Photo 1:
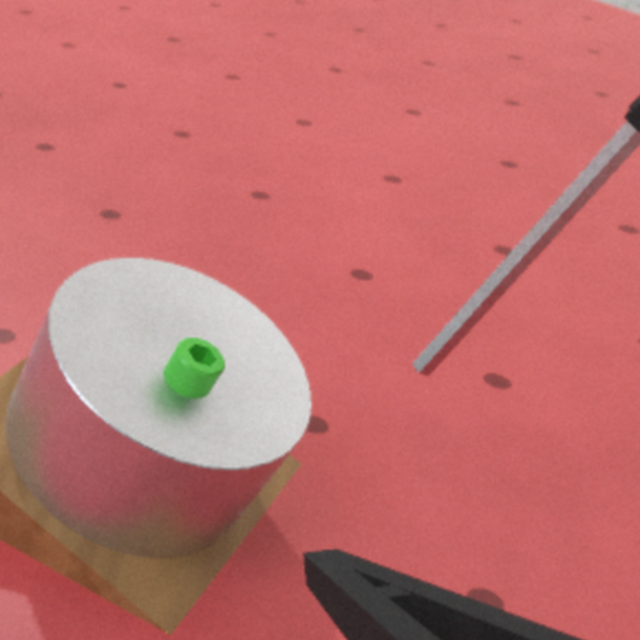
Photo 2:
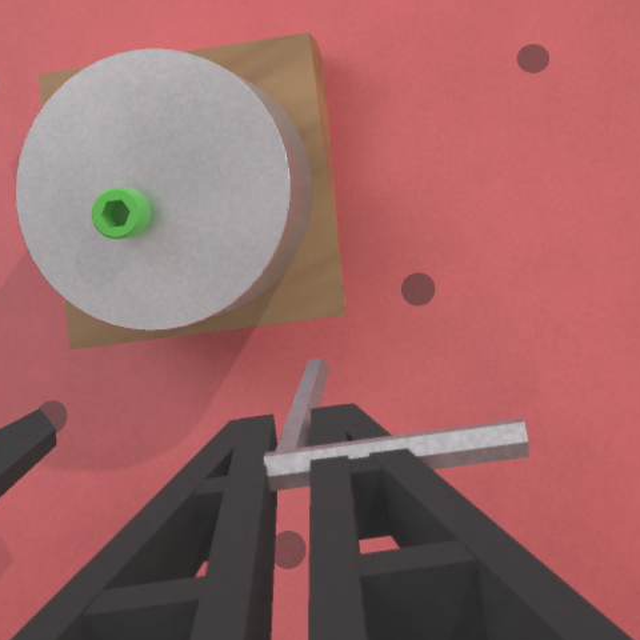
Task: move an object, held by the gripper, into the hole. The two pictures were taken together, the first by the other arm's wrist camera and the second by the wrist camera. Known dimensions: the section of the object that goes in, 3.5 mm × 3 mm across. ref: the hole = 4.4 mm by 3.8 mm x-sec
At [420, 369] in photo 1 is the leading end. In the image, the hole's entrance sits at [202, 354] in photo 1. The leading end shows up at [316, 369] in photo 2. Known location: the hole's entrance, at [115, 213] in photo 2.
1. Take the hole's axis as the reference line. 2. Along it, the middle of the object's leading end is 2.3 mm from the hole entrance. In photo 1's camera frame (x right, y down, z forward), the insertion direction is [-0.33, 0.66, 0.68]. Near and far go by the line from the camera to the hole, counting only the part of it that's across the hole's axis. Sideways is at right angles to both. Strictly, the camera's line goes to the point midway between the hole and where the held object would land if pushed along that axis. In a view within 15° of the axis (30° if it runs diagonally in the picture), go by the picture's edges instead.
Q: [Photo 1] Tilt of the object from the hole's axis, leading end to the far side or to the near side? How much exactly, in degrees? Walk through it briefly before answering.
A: Leading end at [420, 369]
30 mm back along its center line: [559, 214]
If it were straight, that would be at [550, 217]
The difference has a component of 8.4 px to the far side
At about 2.98 px/mm, that's 8.4 / 2.98 = 2.8 mm
Its rear end leans asin(2.8 / 30) = 5° that way, so its leading end points to the near side
Final answer: near side, 5°
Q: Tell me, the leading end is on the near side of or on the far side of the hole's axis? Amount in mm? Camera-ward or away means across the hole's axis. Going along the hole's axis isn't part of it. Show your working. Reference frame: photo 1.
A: Photo 1: leading end at [420, 369], hole at [202, 354]
Photo 2: leading end at [316, 369], hole at [115, 213]
Let g be the gap along the axis, d the offset away from photo 1's camera, and s the offset to the right in photo 1
s ≈ 26.5 mm
In photo 1 it looks 15.2 mm out along the axis: 0.79 g + 0.61 d - 0.08 s = 15.2
In photo 2 it looks -27.5 mm out along the axis: 0.3 g - 0.94 d - 0.17 s = -27.5
Solving: g = 2.4 mm, d = 25.2 mm
Final answer: far side, 25.2 mm
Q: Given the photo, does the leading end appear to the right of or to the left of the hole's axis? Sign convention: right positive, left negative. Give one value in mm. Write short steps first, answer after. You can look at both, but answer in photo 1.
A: Leading end at [420, 369], hole at [202, 354]
Gap along the axis ≈ 2.3 mm
Pushed straight in, it lands at [412, 379]
Its miss has a component of 183.1 px right
Scale that way ≈ 6.92 px/mm
Offset = 183.1 / 6.92 = 26.5 mm
Final answer: 26.5
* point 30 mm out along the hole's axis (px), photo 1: [306, 185]
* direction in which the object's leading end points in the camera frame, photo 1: [-0.40, 0.68, 0.61]
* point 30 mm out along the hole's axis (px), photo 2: [37, 213]
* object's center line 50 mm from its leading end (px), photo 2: [294, 445]
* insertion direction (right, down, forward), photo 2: [0.11, 0.06, 0.99]
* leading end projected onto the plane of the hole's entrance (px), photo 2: [319, 367]
